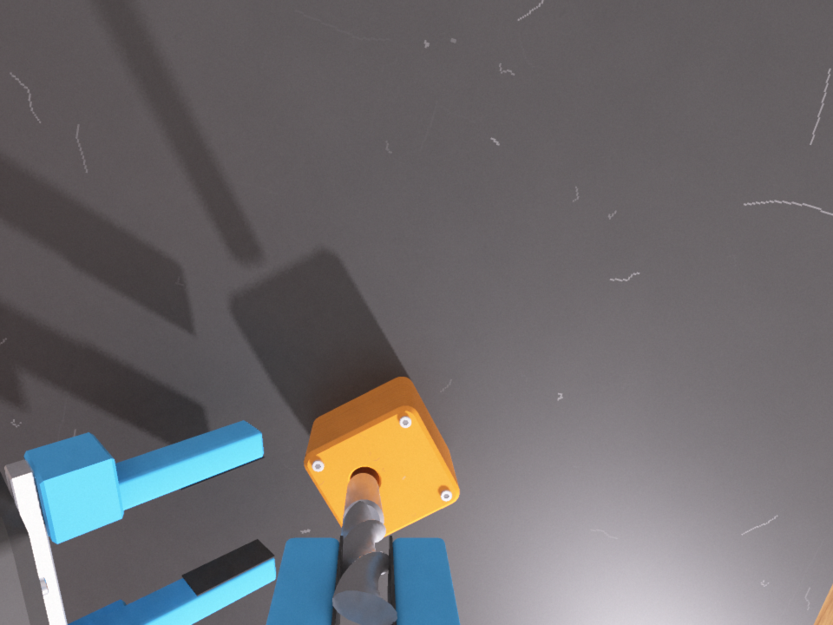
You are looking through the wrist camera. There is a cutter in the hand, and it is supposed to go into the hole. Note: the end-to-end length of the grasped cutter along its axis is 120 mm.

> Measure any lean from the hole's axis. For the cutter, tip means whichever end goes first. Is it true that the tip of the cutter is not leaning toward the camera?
Yes
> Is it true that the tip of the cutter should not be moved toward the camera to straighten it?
No
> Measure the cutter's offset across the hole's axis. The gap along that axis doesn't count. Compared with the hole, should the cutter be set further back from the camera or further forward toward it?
Further back
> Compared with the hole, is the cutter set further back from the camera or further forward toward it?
Further forward
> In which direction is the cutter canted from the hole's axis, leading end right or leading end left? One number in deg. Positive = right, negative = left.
-1
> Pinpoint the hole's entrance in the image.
(364,481)
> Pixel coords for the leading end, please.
(362,488)
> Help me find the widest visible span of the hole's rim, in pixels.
30 px
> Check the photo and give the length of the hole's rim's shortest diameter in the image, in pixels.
27 px
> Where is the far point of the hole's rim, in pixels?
(364,494)
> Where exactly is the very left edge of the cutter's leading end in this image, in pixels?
(350,488)
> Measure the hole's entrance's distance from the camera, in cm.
24.2 cm
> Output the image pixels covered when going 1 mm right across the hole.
2.6
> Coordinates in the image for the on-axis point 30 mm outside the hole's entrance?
(363,525)
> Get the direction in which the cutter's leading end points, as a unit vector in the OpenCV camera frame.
[-0.09, 0.12, 0.99]
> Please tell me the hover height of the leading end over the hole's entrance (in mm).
12.5 mm
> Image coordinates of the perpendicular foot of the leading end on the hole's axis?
(364,498)
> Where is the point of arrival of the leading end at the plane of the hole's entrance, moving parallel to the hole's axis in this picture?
(363,472)
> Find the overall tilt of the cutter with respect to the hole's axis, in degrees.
20 degrees
